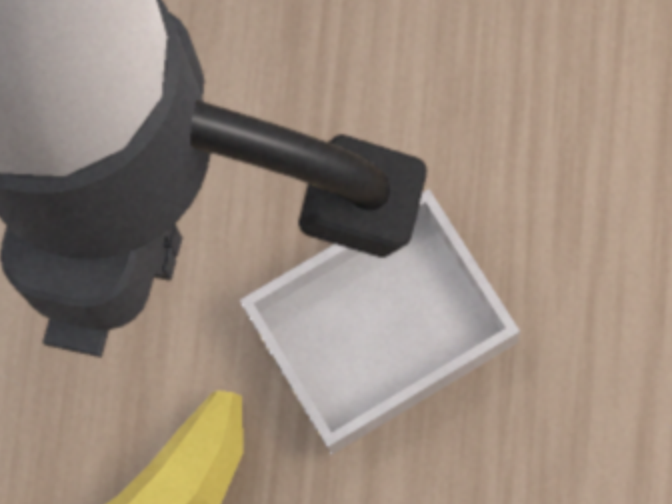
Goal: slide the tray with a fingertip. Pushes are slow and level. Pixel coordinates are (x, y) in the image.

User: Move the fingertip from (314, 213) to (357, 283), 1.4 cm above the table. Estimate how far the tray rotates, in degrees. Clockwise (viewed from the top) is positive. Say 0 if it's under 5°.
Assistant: 0
